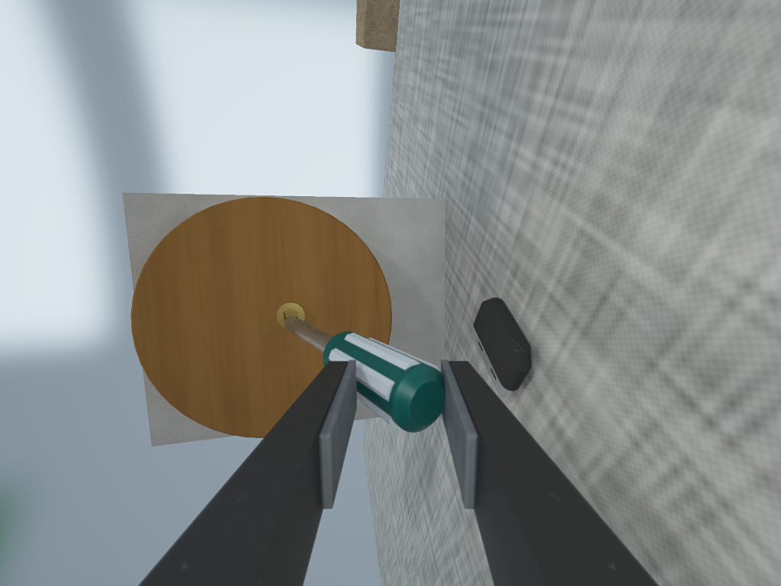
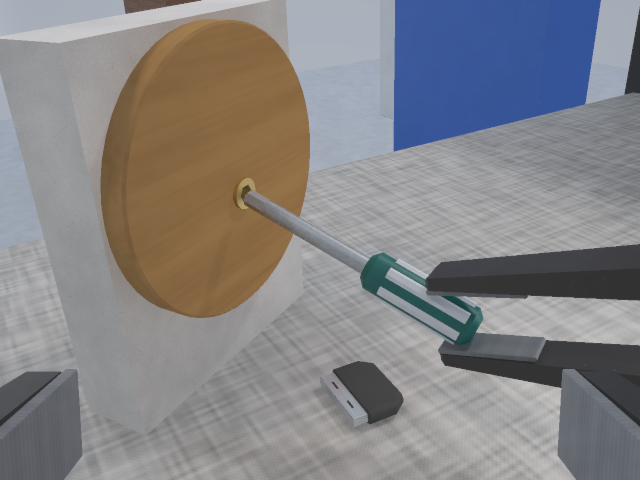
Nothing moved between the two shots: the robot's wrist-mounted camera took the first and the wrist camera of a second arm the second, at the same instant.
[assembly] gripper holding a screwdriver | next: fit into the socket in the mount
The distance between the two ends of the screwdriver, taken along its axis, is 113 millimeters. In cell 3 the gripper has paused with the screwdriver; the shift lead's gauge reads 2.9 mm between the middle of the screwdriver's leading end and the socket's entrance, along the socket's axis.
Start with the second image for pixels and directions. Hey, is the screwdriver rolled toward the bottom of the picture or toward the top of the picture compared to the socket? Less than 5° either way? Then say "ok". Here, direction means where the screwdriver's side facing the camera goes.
ok
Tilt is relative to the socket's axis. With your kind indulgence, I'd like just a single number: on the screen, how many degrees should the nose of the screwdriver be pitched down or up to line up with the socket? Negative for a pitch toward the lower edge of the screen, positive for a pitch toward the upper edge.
-17.6°
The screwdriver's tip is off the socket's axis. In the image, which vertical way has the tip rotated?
Up
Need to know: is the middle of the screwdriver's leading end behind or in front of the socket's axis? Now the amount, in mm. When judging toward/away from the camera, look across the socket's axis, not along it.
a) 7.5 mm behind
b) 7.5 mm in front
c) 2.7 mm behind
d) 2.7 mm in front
d
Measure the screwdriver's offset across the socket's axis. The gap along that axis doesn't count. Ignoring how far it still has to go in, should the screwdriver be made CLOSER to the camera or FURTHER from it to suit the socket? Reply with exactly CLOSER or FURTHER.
FURTHER
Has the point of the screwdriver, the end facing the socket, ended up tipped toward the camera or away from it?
Toward the camera
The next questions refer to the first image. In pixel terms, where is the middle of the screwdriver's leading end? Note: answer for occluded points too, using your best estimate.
[290, 322]
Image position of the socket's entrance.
[290, 315]
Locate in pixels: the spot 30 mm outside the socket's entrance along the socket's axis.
[286, 330]
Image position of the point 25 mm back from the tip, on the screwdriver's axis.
[307, 332]
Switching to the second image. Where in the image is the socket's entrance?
[246, 193]
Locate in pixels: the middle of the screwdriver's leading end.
[247, 196]
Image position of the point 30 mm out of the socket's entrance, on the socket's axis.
[302, 204]
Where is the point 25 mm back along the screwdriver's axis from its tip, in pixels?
[293, 223]
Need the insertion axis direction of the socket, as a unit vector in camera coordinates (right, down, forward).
[-0.86, -0.19, 0.47]
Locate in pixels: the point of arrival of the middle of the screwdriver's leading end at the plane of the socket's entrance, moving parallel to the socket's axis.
[242, 195]
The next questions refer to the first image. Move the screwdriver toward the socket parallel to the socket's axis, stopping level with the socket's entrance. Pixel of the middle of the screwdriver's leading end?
[291, 321]
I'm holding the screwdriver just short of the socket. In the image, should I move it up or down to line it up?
up
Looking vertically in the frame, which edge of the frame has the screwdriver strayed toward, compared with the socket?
The bottom edge
